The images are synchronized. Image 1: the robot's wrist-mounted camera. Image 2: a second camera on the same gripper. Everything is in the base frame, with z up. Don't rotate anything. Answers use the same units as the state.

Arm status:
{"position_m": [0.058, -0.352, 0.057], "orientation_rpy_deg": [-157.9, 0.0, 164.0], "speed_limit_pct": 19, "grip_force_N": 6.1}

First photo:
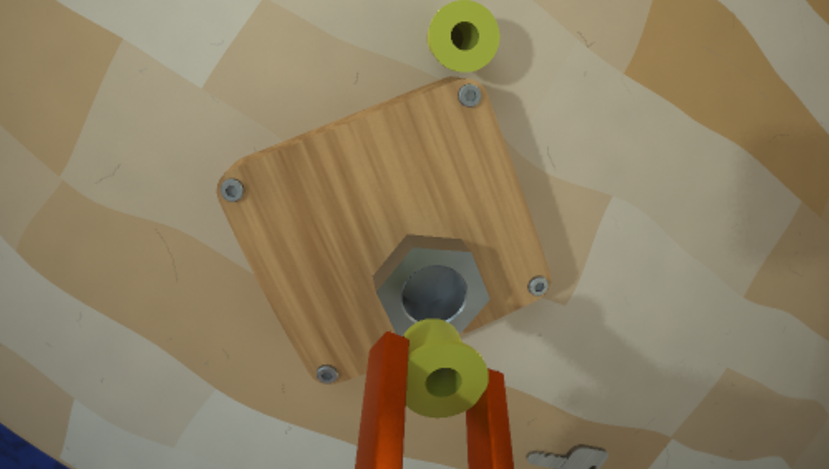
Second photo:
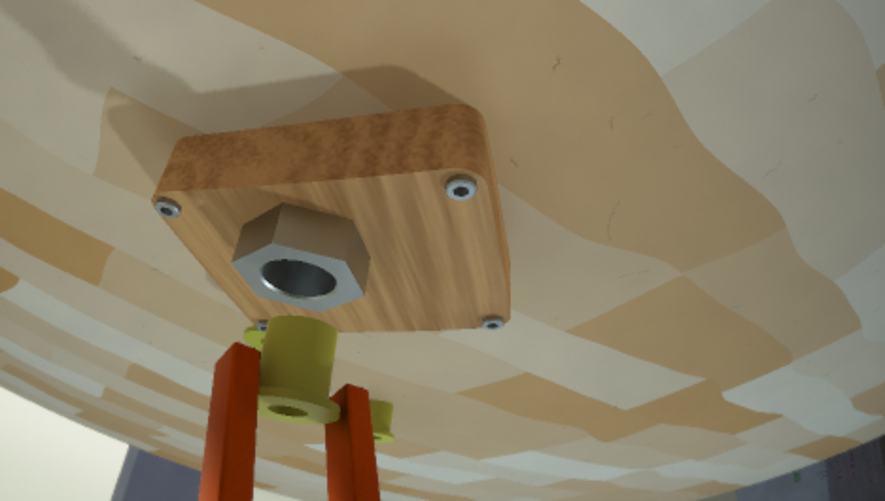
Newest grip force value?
6.1 N
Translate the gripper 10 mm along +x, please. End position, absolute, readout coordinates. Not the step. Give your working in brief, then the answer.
Now at [0.058, -0.352, 0.057]
Move by [0.010, 0.000, 0.000]
x: 0.058 + 0.010 = 0.068
y: -0.352 + 0.000 = -0.352
z: 0.057 + 0.000 = 0.057
Answer: [0.068, -0.352, 0.057]
